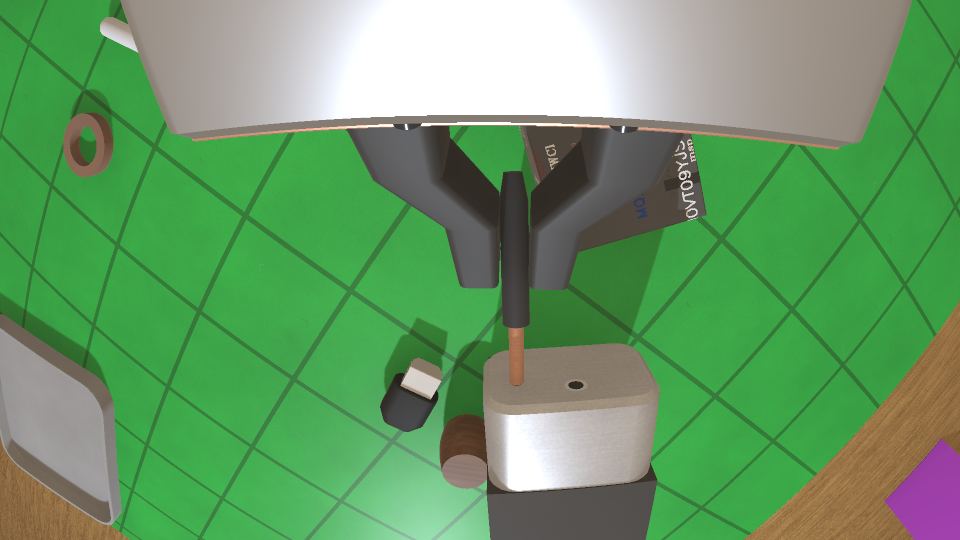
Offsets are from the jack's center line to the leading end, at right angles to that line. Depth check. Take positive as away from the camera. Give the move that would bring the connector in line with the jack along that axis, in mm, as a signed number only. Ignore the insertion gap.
-0.9
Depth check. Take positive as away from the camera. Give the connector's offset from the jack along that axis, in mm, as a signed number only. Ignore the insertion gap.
+0.9
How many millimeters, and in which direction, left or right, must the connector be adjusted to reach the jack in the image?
16.2 mm, right
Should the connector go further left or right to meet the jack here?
right
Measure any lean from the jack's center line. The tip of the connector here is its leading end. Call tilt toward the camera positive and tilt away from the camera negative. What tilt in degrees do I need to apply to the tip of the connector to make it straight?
-3°
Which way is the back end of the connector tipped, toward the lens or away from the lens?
Away from the lens
